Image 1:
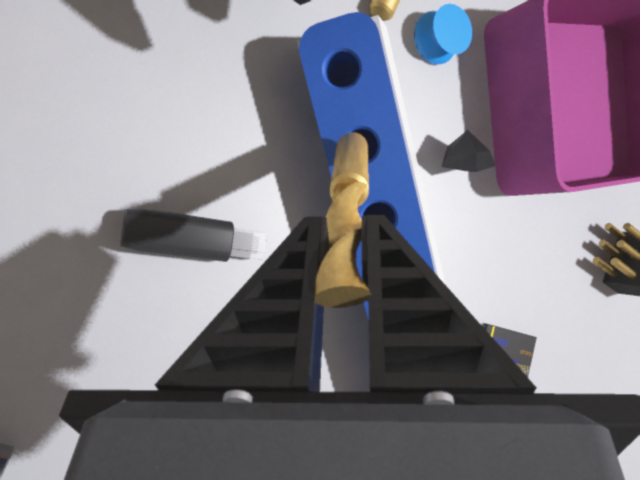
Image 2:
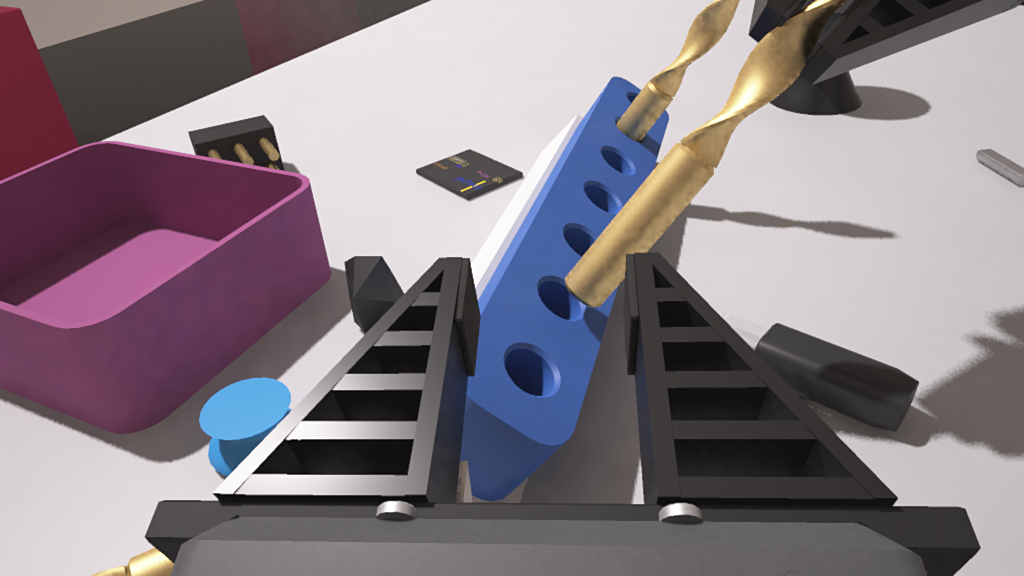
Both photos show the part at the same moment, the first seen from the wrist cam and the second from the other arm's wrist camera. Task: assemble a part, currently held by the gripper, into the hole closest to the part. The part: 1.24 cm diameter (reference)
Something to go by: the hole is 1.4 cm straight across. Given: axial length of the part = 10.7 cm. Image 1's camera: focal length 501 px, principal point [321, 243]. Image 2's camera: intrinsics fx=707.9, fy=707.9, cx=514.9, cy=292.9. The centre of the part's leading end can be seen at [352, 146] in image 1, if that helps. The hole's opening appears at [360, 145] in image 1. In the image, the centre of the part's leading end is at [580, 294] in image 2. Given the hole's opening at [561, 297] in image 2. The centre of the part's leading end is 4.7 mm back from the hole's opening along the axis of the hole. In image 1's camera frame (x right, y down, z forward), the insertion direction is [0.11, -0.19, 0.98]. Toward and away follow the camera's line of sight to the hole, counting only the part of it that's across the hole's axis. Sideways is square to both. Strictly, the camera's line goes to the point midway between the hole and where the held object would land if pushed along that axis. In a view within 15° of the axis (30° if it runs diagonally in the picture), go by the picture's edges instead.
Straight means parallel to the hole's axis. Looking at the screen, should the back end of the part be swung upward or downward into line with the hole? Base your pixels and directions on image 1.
upward
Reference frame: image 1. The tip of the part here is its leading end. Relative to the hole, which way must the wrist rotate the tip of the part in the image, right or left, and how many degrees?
Right, 1.8 degrees
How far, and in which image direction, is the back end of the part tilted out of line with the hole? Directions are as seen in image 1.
1.8° to the right
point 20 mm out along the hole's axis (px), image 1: [359, 145]
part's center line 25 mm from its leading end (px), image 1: [350, 167]
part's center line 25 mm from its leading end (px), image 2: [638, 225]
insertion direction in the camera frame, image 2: [-0.48, 0.62, 0.62]
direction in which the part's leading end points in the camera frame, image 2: [-0.58, 0.73, 0.36]
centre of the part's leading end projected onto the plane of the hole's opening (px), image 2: [571, 305]
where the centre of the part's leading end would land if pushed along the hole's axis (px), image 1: [352, 146]
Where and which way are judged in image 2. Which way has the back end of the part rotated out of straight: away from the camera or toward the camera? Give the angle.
Away from the camera, 17.1°
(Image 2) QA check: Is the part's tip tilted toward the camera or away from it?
The tip is tilted 17.1° toward the camera.
